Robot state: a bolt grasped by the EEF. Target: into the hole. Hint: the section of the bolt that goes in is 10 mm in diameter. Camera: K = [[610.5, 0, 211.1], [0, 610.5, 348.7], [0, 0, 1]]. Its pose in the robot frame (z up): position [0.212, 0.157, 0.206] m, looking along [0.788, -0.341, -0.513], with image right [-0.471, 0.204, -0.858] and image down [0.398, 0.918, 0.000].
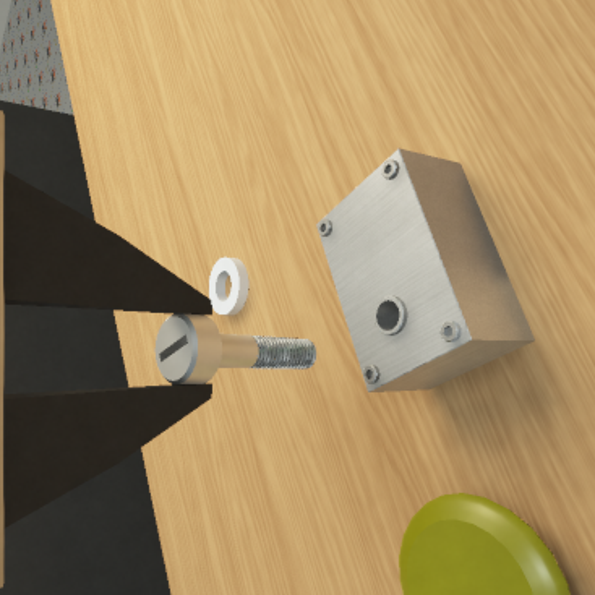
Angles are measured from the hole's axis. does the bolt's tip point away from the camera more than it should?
yes
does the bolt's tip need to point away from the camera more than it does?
no
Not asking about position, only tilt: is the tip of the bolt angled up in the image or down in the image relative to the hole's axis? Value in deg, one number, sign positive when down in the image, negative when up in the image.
2.2
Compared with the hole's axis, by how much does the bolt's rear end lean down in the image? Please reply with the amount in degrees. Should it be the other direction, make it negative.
-2.2
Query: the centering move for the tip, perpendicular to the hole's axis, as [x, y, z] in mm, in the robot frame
[0.4, -15.2, 0.0]
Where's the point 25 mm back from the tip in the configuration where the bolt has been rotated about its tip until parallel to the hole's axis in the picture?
x=240, y=354
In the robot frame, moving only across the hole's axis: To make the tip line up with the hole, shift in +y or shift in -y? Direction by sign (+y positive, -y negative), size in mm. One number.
-15.2
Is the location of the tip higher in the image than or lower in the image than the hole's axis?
Lower
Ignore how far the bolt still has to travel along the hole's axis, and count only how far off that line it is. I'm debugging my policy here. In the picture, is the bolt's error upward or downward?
Downward
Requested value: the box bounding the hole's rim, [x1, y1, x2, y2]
[376, 300, 399, 330]
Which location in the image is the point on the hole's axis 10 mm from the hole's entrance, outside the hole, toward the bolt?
x=367, y=314
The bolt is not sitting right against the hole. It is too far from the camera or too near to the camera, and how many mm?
Too near to the camera, by 6.9 mm.
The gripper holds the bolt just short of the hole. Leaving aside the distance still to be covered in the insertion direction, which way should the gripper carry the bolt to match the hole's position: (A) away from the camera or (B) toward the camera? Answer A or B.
A
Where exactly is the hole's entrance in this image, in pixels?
x=387, y=315
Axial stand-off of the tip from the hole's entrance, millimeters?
43.6 mm
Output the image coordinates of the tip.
x=305, y=354
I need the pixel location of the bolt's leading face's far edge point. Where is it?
x=294, y=353
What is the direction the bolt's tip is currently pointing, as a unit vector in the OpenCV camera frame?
[0.77, 0.03, 0.63]
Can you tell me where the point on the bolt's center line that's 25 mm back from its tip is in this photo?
x=247, y=351
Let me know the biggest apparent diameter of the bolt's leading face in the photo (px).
30
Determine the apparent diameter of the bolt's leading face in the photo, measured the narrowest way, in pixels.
22
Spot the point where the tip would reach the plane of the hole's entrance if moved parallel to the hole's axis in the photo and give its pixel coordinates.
x=401, y=353
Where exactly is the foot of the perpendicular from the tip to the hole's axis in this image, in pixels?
x=293, y=311
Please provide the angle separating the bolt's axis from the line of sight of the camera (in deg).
42.0
